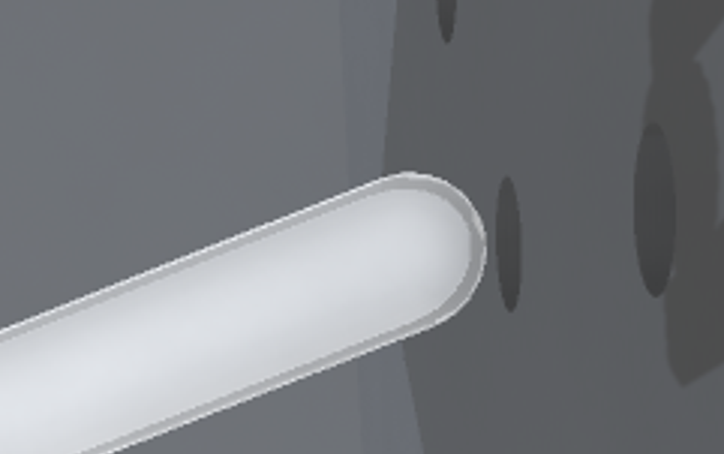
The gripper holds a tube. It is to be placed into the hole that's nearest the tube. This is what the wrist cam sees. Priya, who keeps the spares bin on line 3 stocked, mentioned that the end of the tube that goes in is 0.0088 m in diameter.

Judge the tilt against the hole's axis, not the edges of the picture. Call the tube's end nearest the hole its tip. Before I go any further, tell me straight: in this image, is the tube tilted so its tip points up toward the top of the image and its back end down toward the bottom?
Yes
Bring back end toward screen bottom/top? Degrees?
Toward screen top, 17°
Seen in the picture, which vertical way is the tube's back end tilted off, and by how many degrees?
Down, 17°
